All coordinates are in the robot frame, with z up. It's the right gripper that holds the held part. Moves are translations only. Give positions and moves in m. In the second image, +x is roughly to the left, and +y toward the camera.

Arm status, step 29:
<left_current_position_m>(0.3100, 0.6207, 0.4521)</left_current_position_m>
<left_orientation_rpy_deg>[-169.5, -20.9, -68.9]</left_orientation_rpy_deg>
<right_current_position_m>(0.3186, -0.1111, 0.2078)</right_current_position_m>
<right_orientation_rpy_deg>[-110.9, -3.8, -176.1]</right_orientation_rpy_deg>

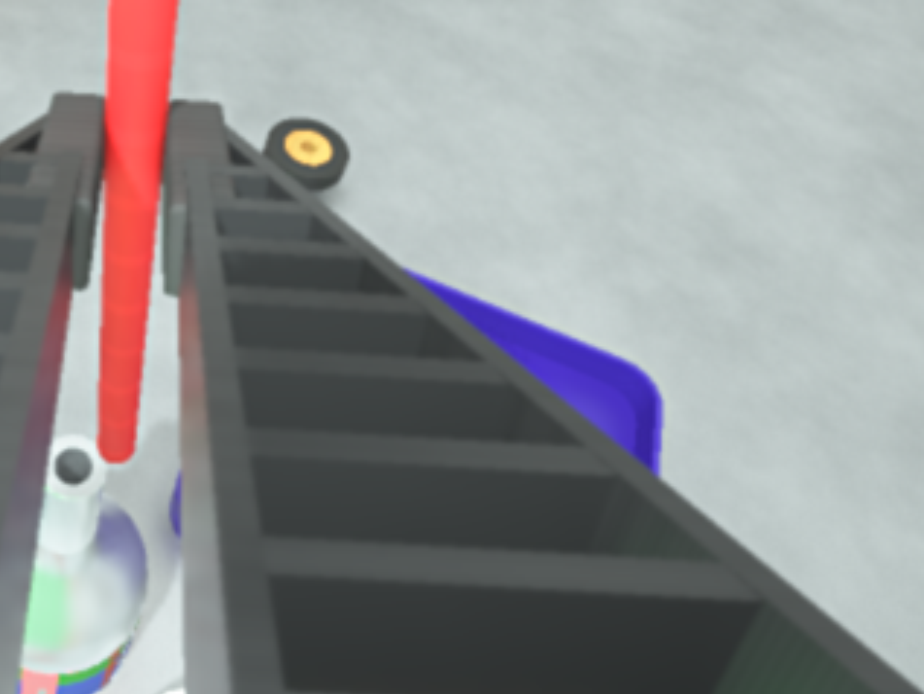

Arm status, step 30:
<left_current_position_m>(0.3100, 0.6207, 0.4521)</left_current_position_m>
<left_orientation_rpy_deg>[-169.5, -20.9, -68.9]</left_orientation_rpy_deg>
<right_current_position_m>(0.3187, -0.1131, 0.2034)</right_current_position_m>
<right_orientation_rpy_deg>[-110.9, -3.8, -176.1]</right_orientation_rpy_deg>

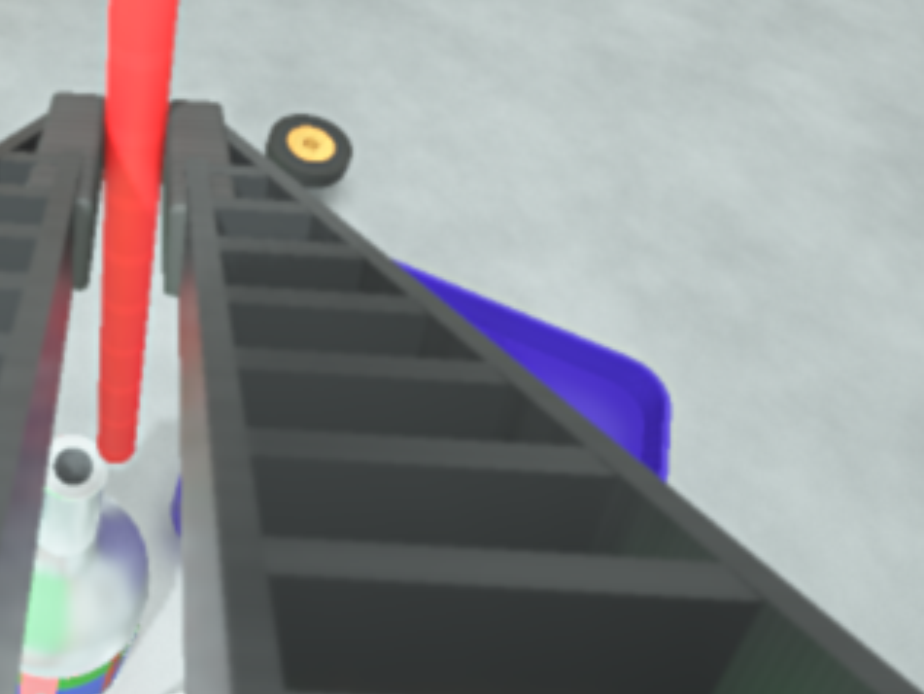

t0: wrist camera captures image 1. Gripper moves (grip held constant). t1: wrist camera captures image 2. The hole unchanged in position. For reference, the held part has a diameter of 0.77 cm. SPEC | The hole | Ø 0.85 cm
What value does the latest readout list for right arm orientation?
[-110.9, -3.8, -176.1]
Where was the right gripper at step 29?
(0.3186, -0.1111, 0.2078)
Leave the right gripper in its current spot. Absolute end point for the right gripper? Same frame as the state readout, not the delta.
(0.3187, -0.1131, 0.2034)
